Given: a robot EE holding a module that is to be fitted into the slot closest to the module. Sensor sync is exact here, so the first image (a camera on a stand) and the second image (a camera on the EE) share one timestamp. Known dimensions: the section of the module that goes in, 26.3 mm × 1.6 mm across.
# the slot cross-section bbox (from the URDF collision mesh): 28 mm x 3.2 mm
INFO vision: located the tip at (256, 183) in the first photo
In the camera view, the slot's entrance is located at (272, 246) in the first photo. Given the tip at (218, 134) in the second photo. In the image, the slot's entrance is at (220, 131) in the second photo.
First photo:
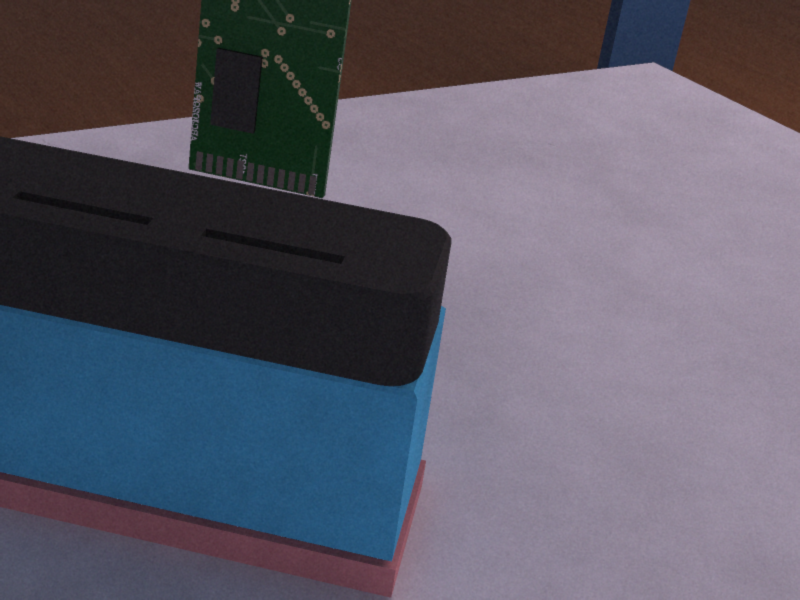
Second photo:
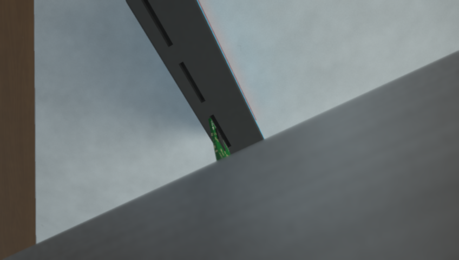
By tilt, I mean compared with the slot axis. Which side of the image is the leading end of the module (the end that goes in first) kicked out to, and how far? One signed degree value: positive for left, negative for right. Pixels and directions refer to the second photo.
5°
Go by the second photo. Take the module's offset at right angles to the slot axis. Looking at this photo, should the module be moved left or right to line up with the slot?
It should be moved right.
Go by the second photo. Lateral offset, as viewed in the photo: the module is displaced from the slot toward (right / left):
Left
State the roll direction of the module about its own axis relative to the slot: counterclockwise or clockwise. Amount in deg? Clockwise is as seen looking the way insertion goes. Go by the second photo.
Clockwise, 1 degree
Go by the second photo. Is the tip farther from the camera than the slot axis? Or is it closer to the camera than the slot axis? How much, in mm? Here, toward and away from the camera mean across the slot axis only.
Closer, 4 mm
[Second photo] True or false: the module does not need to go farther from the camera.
False
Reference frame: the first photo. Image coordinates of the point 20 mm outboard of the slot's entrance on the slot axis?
(279, 150)
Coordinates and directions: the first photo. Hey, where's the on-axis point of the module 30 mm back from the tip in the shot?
(273, 24)
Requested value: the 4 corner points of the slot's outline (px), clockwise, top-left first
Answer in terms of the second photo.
(209, 116), (213, 114), (231, 146), (227, 147)
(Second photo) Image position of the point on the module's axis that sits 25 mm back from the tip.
(224, 154)
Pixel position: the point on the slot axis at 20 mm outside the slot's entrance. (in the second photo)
(221, 145)
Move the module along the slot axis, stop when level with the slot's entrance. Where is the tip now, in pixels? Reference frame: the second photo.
(218, 126)
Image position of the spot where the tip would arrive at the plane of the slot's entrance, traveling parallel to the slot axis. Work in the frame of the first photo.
(252, 241)
